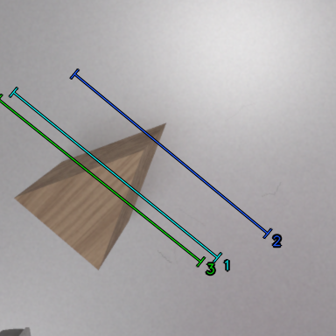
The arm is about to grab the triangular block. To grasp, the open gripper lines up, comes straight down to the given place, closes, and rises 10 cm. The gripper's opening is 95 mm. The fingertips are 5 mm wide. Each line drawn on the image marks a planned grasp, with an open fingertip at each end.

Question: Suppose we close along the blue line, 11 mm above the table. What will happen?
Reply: It's held firmly, and lifts cleanly.
